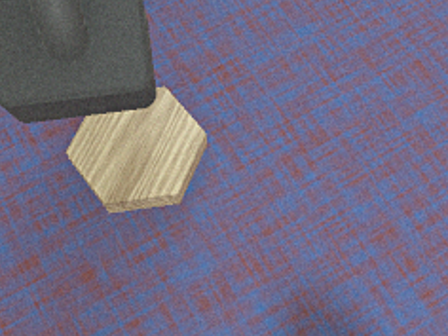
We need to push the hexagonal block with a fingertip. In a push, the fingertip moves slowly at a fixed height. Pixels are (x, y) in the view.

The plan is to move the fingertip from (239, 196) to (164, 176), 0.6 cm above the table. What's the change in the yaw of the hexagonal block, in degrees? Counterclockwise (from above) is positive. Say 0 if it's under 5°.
-8

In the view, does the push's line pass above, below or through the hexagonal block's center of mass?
Below it

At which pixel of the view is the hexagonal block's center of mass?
(138, 148)

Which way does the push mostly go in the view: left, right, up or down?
left
